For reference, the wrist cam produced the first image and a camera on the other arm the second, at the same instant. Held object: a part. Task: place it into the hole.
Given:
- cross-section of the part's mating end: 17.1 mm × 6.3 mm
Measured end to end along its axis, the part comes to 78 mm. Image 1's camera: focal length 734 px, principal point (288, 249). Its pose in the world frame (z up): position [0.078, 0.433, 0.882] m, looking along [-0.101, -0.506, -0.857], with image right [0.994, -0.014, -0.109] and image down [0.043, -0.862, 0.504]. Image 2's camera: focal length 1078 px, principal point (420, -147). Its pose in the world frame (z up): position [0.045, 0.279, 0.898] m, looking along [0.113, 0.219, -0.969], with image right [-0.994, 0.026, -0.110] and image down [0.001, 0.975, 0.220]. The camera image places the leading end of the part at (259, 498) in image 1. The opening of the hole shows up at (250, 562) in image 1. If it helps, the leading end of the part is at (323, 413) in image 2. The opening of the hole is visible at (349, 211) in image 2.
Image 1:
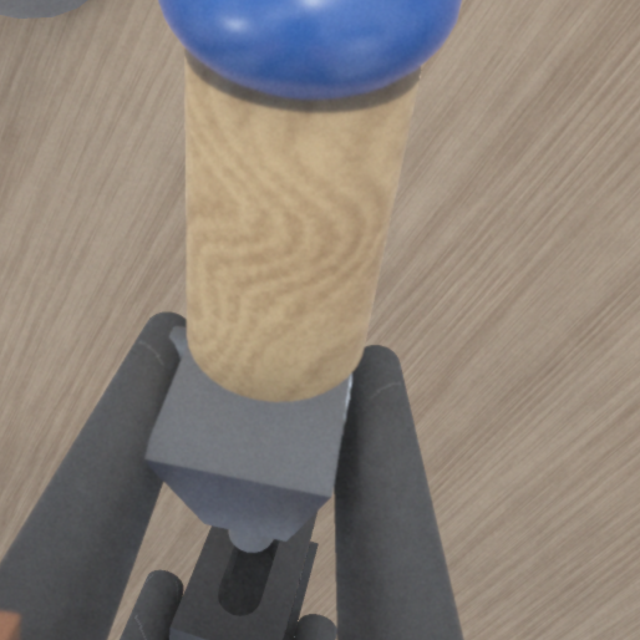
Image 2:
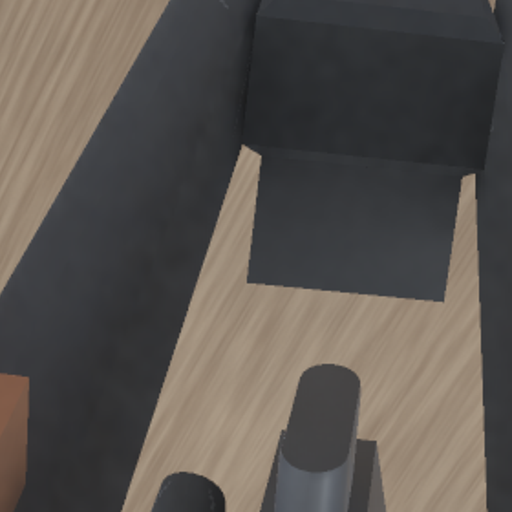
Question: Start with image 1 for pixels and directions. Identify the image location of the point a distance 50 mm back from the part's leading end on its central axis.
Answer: (289, 205)
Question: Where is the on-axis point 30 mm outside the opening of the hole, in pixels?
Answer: (271, 438)
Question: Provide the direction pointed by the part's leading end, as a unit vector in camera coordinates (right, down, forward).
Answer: [-0.08, 0.78, 0.62]
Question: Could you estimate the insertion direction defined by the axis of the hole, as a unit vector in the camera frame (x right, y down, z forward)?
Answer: [-0.12, 0.80, 0.59]
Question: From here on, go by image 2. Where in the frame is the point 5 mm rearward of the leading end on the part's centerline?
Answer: (318, 463)
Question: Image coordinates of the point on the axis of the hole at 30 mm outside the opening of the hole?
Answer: (311, 500)
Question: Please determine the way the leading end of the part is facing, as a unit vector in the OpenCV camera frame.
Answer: [0.10, -0.99, -0.11]
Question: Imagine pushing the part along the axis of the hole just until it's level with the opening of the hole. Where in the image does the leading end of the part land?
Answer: (348, 221)
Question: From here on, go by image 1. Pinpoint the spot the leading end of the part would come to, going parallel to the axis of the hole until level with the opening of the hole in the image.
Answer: (247, 573)
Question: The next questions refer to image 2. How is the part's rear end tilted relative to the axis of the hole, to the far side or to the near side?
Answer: near side
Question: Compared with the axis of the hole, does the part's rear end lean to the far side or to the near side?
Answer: near side
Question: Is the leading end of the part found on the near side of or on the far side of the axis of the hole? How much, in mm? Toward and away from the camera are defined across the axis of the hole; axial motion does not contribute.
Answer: near side, 2 mm
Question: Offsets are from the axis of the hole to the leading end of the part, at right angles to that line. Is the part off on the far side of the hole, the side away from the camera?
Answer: No
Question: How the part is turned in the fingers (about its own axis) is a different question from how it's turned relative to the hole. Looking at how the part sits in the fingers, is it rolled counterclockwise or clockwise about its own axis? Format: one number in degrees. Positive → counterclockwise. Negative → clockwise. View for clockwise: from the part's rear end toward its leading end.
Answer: -5
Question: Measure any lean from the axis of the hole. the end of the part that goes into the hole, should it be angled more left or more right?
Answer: right
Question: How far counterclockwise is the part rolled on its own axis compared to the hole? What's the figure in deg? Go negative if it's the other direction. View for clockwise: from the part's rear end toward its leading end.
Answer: 5
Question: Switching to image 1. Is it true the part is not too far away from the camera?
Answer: Yes
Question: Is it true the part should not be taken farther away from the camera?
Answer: No
